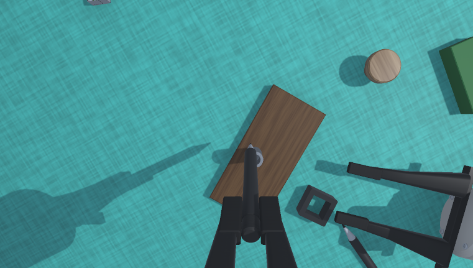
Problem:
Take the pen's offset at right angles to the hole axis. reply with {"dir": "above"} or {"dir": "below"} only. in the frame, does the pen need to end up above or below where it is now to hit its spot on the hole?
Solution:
{"dir": "below"}

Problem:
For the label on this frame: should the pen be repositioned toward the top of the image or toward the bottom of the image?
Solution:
Bottom

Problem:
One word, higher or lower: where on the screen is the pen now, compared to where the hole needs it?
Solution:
higher

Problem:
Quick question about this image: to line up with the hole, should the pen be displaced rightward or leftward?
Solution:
It should be displaced rightward.

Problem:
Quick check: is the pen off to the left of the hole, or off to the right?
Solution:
It's off to the left.

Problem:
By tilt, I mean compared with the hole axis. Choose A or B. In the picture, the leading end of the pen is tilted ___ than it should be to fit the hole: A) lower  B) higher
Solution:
B
